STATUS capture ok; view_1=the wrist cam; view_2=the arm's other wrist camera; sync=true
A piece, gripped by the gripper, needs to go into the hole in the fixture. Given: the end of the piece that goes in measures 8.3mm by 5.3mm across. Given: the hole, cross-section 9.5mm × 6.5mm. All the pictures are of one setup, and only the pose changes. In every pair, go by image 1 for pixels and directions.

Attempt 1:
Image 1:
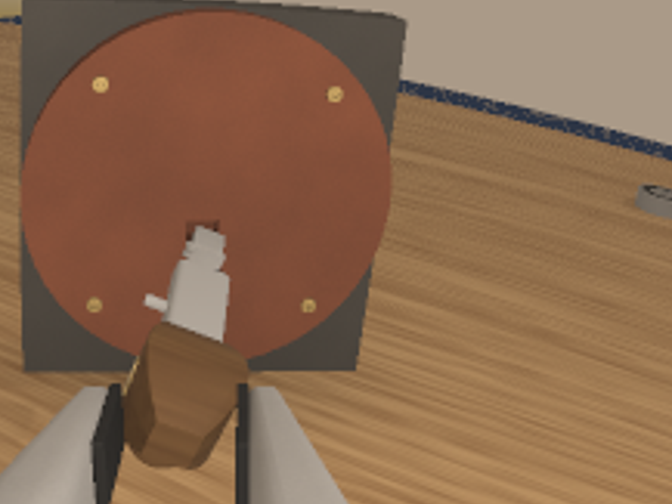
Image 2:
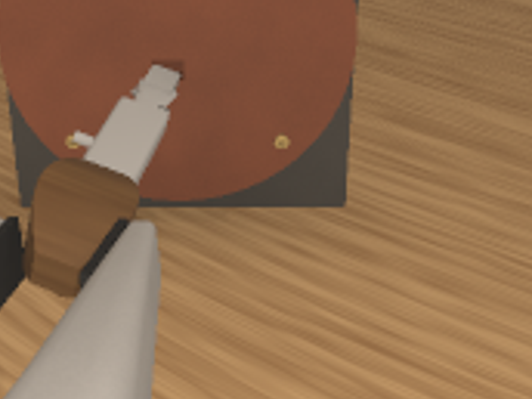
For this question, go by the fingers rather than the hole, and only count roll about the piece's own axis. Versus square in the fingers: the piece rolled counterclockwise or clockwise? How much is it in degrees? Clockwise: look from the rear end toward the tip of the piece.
clockwise, 23°
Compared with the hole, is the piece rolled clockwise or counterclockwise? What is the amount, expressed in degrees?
clockwise, 18°
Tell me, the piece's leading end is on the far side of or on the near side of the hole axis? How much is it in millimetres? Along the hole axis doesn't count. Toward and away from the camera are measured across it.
near side, 2.4 mm
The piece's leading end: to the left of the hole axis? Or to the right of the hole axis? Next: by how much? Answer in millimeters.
right, 0.9 mm
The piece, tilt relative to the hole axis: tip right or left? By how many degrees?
right, 14°
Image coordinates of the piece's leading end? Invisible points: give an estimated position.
(207, 238)

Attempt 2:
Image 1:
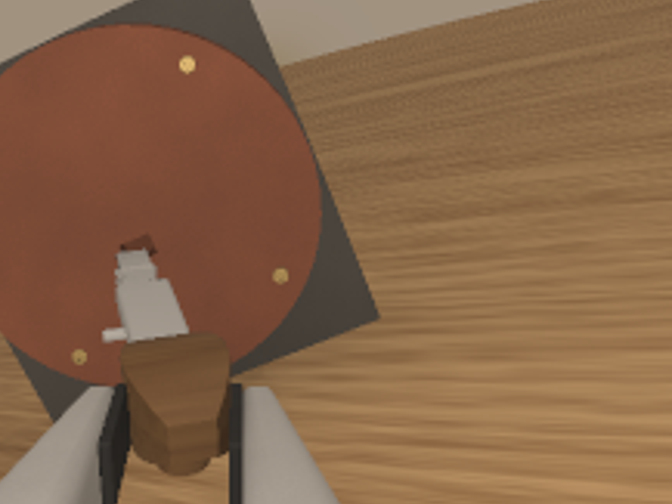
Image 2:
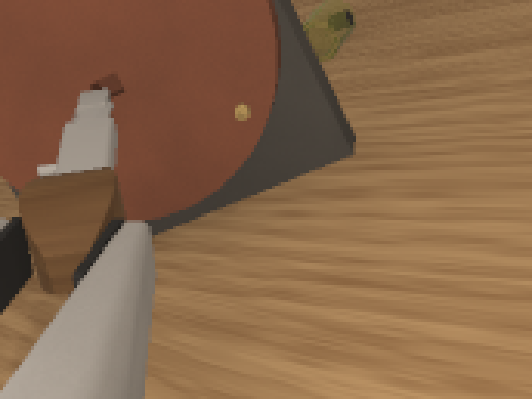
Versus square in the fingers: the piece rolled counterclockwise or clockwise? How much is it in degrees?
counterclockwise, 2°
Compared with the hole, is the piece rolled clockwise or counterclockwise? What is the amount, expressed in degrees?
clockwise, 21°
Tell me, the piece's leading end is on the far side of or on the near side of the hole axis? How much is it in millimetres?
far side, 0.9 mm
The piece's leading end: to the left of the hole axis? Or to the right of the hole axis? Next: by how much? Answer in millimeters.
left, 1.0 mm
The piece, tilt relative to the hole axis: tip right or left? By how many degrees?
left, 14°
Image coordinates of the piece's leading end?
(131, 259)

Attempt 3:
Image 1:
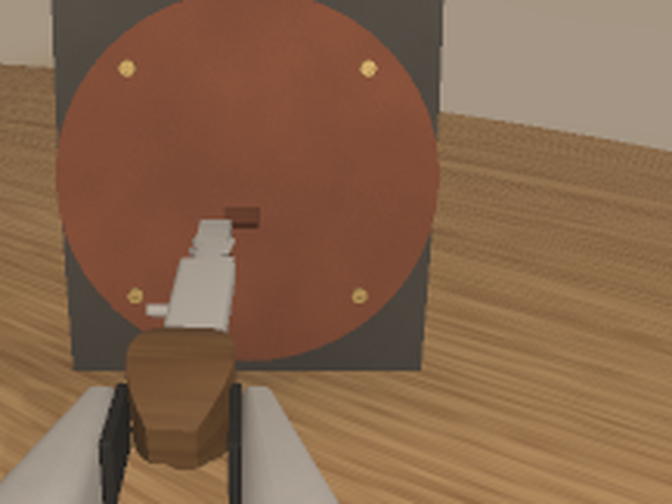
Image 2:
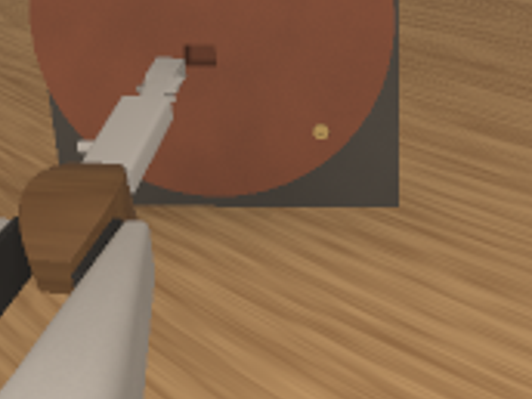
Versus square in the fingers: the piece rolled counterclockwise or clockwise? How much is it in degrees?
counterclockwise, 1°
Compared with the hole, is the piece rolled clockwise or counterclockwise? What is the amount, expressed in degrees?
0°
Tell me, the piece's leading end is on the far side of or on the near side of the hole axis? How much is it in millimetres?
far side, 1.1 mm
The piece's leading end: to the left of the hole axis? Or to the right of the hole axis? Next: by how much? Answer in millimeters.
left, 6.7 mm
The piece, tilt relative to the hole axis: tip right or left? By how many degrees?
right, 4°
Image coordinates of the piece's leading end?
(216, 227)

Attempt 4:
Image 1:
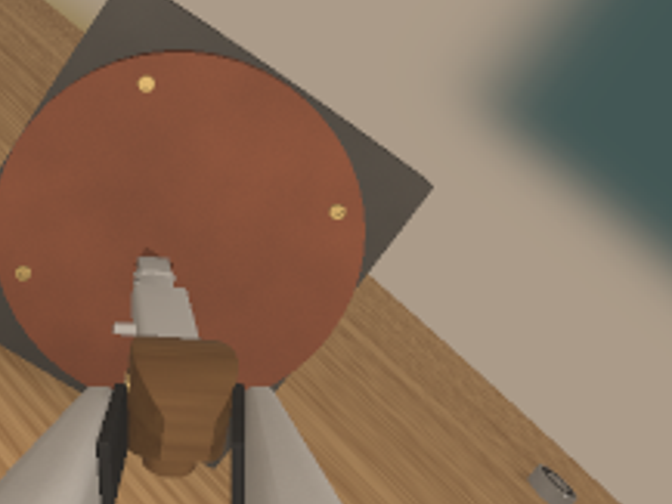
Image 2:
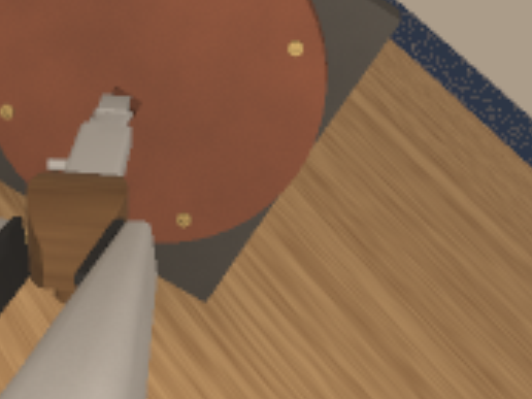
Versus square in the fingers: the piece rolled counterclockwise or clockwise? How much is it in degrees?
clockwise, 9°
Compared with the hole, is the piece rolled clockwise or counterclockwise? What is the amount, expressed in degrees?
counterclockwise, 26°
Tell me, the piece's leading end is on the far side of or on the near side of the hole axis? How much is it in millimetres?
near side, 2.3 mm
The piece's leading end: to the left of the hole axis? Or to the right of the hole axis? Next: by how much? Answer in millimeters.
left, 0.5 mm
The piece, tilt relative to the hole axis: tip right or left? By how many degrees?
left, 7°
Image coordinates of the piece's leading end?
(152, 265)
